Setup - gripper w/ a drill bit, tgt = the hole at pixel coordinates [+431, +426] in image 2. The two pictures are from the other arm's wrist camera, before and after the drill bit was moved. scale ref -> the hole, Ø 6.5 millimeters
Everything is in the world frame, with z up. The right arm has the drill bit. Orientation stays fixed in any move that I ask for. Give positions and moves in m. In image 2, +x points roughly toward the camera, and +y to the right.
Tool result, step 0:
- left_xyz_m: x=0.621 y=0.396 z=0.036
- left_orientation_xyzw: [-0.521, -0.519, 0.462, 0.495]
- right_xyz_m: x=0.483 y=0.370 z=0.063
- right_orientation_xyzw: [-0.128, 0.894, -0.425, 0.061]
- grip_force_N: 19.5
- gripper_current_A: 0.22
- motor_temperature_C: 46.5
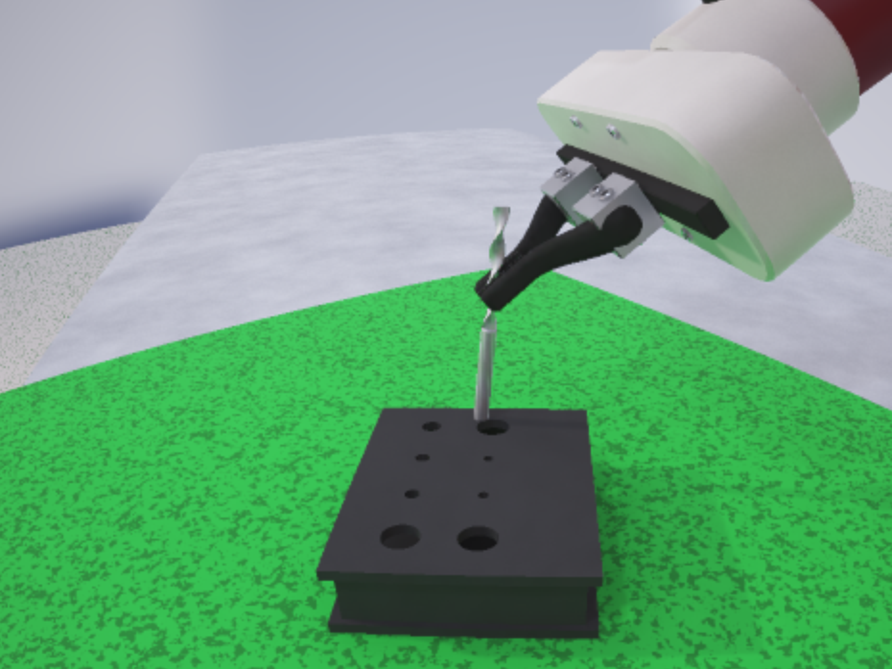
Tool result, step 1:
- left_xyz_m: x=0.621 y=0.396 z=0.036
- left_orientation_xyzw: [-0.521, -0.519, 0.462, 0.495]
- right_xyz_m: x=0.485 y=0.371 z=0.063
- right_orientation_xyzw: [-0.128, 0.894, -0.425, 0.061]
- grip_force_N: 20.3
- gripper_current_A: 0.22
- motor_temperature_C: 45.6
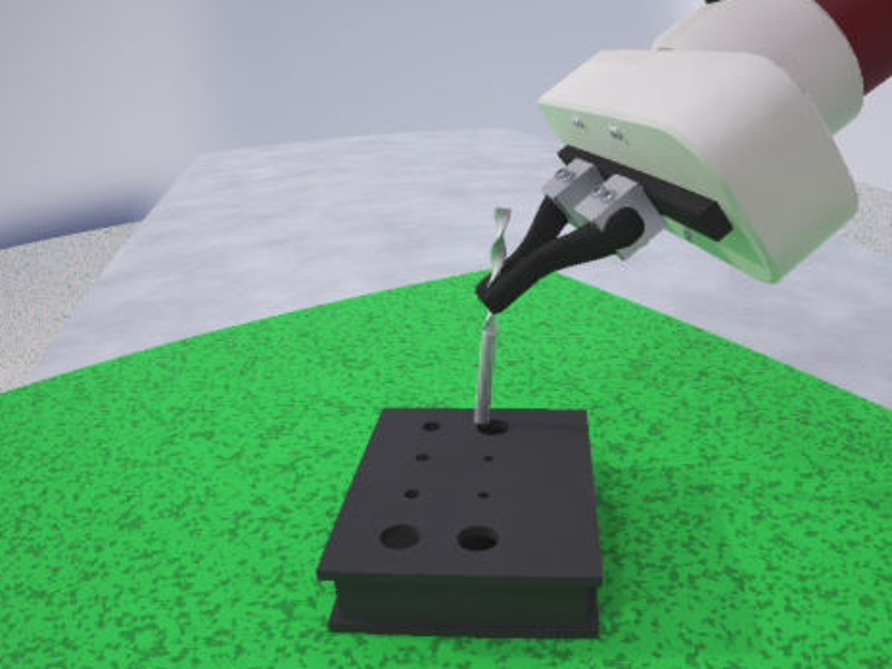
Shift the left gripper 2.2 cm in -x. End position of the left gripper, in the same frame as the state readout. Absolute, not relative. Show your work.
Now at x=0.621 y=0.396 z=0.036
Move by x=-0.022 y=0.000 z=0.000
x: 0.621 - 0.022 = 0.599
y: 0.396 + 0.000 = 0.396
z: 0.036 + 0.000 = 0.036
Answer: x=0.599 y=0.396 z=0.036
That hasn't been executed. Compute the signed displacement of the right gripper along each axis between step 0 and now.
x=0.002 y=0.001 z=0.000
